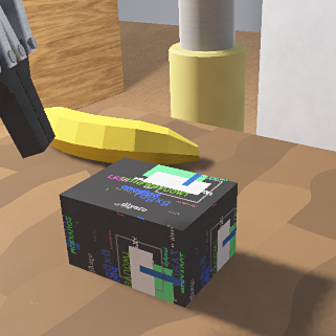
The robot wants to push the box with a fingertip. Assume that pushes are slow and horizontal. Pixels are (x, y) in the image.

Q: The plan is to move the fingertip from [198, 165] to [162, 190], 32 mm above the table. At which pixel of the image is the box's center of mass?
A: [151, 224]

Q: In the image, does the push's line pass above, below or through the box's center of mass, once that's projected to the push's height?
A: Through it

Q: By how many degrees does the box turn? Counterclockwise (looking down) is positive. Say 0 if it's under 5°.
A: 0
